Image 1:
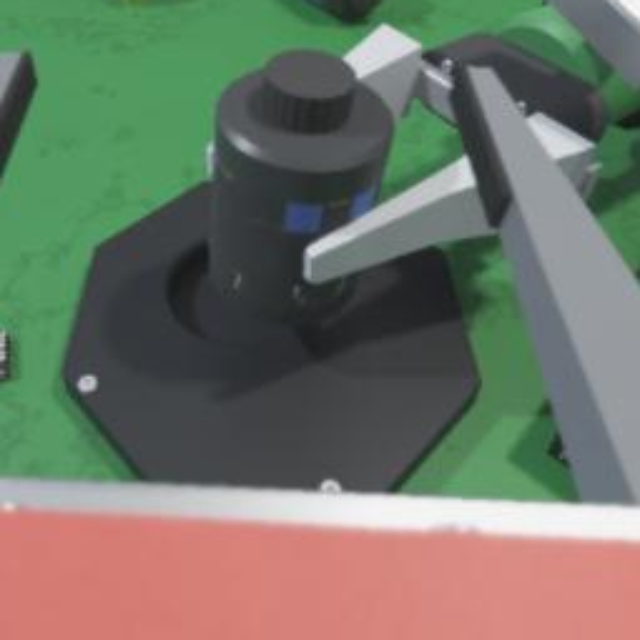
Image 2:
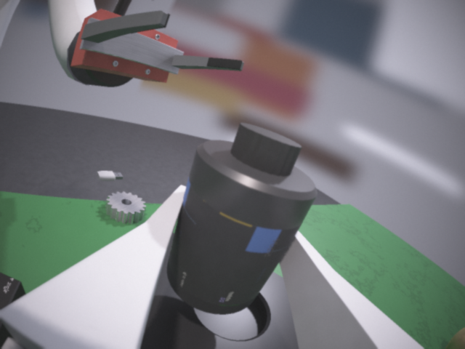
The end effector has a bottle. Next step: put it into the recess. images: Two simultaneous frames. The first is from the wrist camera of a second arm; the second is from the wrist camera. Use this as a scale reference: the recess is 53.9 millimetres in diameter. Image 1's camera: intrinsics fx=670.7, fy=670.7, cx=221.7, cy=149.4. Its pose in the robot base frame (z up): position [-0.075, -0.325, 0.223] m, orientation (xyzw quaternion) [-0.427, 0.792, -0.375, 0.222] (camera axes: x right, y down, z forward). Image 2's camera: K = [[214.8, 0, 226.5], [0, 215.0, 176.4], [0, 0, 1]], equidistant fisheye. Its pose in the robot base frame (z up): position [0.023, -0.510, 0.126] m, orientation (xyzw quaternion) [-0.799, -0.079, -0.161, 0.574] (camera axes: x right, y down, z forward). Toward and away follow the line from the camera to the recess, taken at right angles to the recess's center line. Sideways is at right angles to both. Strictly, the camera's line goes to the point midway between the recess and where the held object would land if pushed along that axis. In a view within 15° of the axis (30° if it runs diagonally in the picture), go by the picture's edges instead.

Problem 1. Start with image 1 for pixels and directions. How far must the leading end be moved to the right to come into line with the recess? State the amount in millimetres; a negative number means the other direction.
-16.9
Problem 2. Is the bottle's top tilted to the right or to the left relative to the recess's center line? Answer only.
right
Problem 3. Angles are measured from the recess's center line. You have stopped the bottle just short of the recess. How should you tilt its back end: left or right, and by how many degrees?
Left, 4°
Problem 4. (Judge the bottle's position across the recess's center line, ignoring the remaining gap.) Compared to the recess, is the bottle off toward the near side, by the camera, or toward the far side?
Toward the near side, 16.3 mm.
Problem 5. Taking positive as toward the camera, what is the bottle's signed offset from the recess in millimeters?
+16.3 mm
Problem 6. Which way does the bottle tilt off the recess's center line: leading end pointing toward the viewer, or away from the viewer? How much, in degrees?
0°
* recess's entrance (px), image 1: (237, 283)
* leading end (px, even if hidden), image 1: (282, 269)
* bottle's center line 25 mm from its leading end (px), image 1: (289, 218)
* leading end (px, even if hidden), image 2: (212, 277)
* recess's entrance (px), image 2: (232, 305)
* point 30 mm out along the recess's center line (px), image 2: (251, 276)
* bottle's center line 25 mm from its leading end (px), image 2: (226, 245)
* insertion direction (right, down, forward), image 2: [-0.35, 0.89, 0.29]
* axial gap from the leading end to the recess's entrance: 27.6 mm
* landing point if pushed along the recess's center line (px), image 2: (199, 304)
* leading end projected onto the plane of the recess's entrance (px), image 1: (280, 317)
